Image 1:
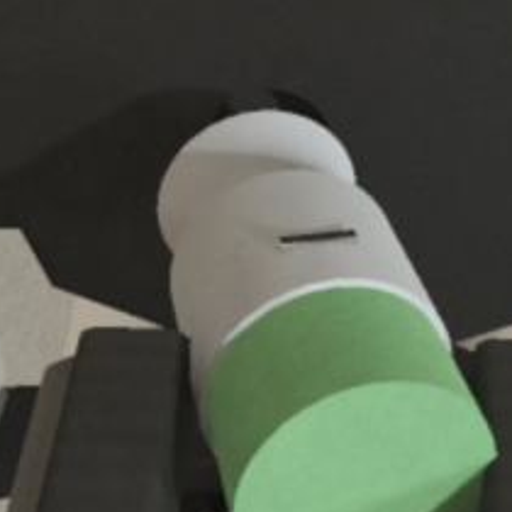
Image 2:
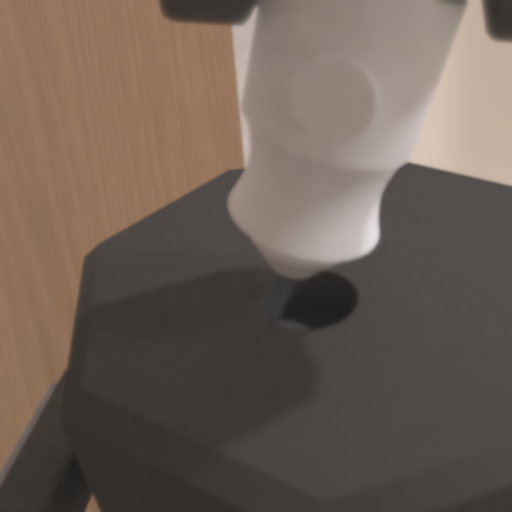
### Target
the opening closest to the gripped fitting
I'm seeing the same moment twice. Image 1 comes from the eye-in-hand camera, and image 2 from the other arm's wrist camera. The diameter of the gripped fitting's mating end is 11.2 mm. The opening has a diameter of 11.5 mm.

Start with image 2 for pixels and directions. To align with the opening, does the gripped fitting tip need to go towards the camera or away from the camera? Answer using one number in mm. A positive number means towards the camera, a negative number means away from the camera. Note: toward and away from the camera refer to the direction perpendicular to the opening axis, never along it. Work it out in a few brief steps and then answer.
Image 2: tip at x=292, y=264, opening at x=309, y=297
Image 1: tip at x=244, y=161, opening at x=268, y=147
Let g be the gap along the axis, d the offset away from image 2's camera, and s the offset to the right in image 2
s ≈ -1.6 mm
In image 2 it looks 3.8 mm out along the axis: 0.79 g + 0.61 d + 0.01 s = 3.8
In image 1 it looks 1.5 mm out along the axis: 0.47 g - 0.84 d - 0.29 s = 1.5
Solving: g = 4.0 mm, d = 1.0 mm
Answer: +1.0
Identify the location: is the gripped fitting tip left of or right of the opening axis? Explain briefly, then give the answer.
Tip at x=292, y=264, opening at x=309, y=297
Gap along the axis ≈ 4.1 mm
Pushed straight in, it lands at x=294, y=293
Its miss has a component of 14.2 px left
Scale that way ≈ 8.71 px/mm
Offset = 14.2 / 8.71 = 1.6 mm
Answer: left
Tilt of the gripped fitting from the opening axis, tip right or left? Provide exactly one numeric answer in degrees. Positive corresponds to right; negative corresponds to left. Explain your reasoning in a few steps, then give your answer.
Tip at x=292, y=264
20 mm back along its center line: x=337, y=98
If it were straight, that would be at x=281, y=87
The difference has a component of 55.8 px right
At about 10.86 px/mm, that's 55.8 / 10.86 = 5.1 mm
Its tail end leans asin(5.1 / 20) = 15° that way, so its tip points left
Answer: -15
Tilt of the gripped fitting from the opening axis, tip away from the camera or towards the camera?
away
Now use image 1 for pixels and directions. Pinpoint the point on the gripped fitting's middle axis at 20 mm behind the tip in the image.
x=292, y=290
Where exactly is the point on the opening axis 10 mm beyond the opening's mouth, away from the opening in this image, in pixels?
x=259, y=203
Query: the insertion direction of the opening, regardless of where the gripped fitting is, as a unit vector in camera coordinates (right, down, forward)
[-0.06, -0.42, 0.90]
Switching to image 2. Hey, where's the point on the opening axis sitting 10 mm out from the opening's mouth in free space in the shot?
x=305, y=223
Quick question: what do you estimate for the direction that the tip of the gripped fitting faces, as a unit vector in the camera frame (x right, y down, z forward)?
[-0.31, 0.78, 0.54]
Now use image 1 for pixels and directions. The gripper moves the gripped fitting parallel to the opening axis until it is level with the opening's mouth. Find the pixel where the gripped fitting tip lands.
x=248, y=140
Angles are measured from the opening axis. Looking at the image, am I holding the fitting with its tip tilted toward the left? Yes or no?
Yes
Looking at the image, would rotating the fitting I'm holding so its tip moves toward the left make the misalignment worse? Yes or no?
Yes
